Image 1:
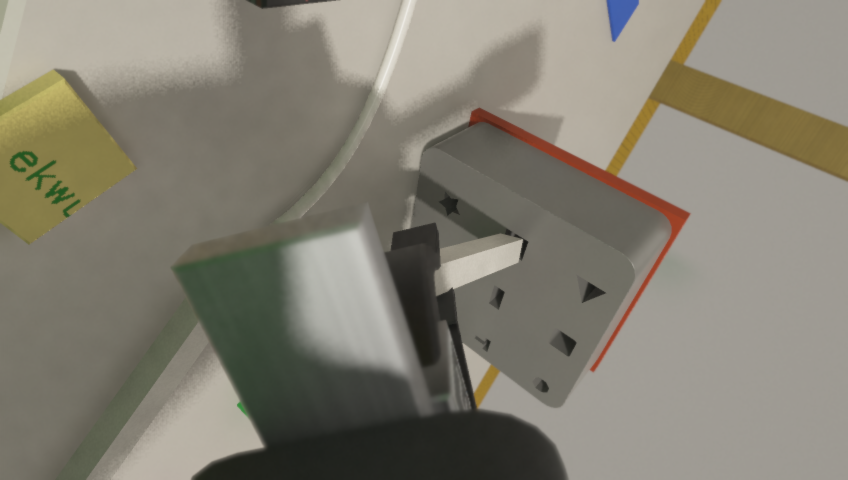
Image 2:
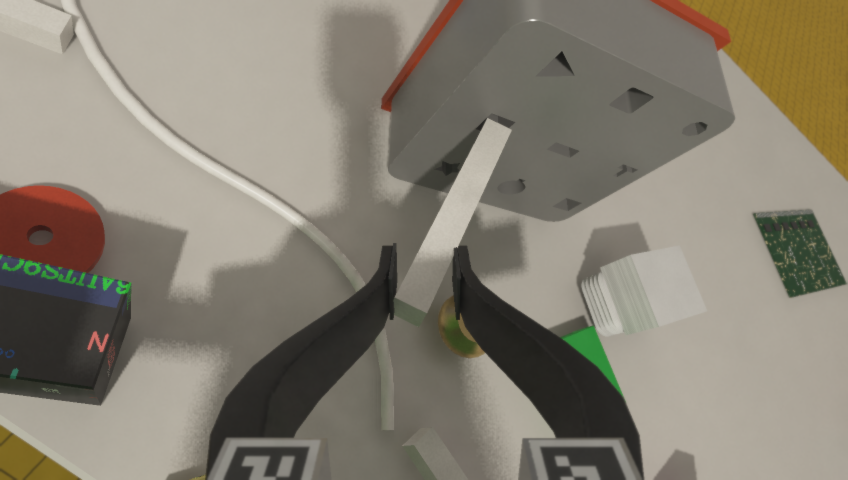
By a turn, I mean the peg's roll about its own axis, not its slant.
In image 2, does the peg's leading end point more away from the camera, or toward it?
away

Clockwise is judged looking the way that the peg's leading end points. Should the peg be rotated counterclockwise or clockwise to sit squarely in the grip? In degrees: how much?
counterclockwise, 15°

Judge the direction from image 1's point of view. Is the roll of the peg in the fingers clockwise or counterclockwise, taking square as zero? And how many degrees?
clockwise, 15°
